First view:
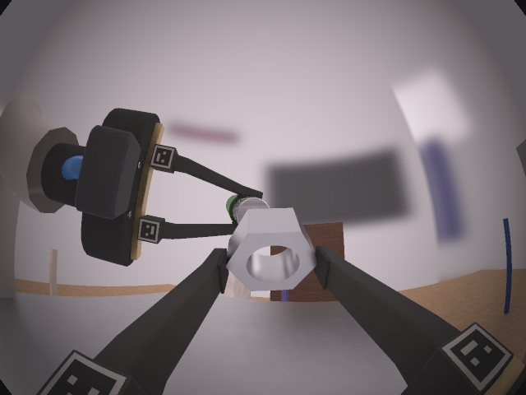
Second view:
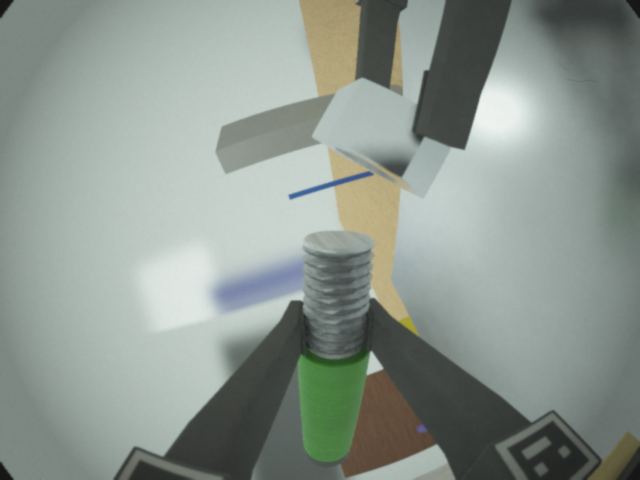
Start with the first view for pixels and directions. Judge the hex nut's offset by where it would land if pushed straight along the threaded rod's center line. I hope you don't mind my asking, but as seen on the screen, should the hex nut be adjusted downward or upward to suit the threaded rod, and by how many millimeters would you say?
Upward, 10.7 mm

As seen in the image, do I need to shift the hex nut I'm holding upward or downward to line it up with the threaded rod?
upward

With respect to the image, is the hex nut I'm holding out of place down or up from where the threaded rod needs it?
down

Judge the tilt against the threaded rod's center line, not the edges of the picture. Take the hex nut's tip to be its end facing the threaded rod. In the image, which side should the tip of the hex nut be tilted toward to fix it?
Left

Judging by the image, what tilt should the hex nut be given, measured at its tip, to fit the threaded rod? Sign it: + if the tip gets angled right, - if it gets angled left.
-8°

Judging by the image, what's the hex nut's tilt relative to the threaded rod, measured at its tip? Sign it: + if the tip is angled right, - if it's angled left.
8°

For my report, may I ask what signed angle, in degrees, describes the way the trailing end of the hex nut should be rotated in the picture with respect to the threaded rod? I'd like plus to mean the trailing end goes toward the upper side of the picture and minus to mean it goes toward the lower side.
+26°

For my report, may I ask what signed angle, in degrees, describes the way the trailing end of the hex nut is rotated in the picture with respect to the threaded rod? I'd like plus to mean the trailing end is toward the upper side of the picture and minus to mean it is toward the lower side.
-26°

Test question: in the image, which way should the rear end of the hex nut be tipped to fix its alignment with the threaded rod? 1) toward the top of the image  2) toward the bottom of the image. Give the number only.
1

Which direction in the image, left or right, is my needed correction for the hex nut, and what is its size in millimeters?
Left, 4.6 mm

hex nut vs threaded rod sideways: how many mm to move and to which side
4.6 mm, left

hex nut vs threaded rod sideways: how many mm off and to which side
4.6 mm, right
